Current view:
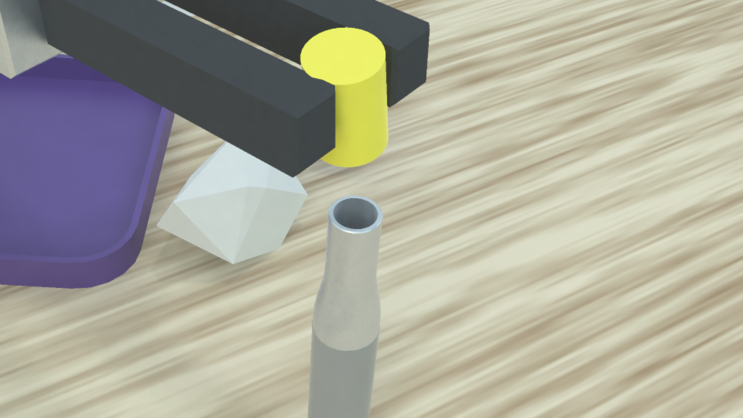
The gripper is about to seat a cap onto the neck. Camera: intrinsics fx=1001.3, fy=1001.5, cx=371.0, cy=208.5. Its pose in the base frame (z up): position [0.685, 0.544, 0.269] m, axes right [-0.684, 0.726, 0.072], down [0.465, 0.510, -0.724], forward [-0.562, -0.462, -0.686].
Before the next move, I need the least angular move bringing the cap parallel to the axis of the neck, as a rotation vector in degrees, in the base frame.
[0, -9, 0]
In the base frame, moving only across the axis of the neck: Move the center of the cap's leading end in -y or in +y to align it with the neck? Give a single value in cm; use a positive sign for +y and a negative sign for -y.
0.0
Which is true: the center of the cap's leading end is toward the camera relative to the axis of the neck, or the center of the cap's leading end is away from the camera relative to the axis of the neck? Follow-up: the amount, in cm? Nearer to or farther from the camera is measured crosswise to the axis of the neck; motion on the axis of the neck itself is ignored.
Toward, 0.3 cm
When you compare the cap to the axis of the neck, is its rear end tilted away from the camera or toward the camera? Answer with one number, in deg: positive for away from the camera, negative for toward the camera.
-7.2
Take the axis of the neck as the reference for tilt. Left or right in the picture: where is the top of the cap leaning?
Left
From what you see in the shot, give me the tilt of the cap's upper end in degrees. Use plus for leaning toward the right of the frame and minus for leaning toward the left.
-6.0°
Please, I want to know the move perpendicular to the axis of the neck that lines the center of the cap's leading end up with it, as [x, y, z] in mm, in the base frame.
[-4.0, 0.2, 0.0]
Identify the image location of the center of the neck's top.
(355, 213)
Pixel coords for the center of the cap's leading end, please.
(349, 139)
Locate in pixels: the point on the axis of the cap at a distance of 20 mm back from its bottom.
(344, 73)
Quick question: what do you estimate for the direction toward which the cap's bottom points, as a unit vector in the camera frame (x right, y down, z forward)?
[0.04, 0.64, 0.77]
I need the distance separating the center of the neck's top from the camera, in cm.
24.5 cm
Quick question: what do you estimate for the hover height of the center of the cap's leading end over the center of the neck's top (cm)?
2.6 cm
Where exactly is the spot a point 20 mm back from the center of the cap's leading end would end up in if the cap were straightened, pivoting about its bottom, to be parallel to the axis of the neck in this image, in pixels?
(354, 65)
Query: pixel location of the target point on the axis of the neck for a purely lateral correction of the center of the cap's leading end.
(362, 132)
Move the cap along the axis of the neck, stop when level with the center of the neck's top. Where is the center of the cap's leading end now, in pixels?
(343, 220)
